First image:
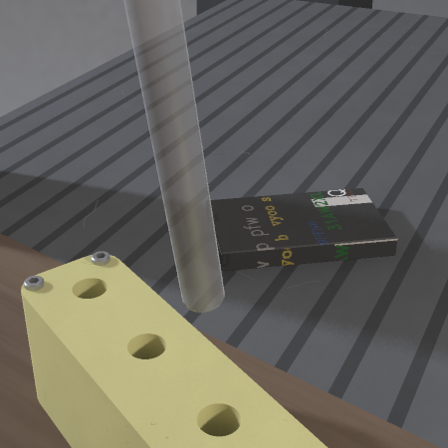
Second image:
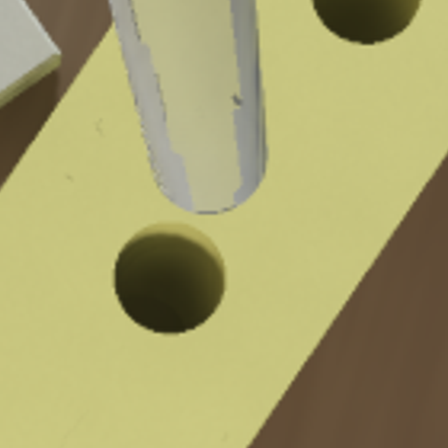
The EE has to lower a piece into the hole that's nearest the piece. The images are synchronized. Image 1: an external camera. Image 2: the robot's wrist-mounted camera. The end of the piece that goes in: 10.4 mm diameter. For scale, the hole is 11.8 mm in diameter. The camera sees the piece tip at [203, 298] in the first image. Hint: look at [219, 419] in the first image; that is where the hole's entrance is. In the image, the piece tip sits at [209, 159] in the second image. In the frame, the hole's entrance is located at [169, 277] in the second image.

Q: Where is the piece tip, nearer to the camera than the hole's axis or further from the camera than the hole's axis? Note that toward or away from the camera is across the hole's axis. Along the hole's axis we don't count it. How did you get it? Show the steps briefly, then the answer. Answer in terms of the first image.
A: Bottom at [203, 298], hole at [219, 419]
Gap along the axis ≈ 38.1 mm
Pushed straight in, it lands at [205, 414]
Its miss has a component of 5.2 px further from the camera
Scale that way ≈ 2.78 px/mm
Offset = 5.2 / 2.78 = 1.9 mm
Answer: Further
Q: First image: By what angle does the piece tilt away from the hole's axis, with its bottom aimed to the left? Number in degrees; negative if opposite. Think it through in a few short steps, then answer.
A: Bottom at [203, 298]
50 mm back along its center line: [173, 121]
If it were straight, that would be at [200, 108]
The difference has a component of 27.2 px to the left
At about 4.75 px/mm, that's 27.2 / 4.75 = 5.7 mm
Its top leans asin(5.7 / 50) = 7° that way, so its bottom points to the right
Answer: -7
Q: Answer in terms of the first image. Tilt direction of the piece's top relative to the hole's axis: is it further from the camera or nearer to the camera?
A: Nearer
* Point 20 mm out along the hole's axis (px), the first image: [218, 361]
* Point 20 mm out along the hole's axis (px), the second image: [186, 242]
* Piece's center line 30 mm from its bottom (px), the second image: [190, 47]
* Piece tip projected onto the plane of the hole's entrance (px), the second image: [174, 240]
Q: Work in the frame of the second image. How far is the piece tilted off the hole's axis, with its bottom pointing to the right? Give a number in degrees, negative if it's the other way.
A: 8
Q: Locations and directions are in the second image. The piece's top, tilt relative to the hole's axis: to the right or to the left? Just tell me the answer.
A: Left
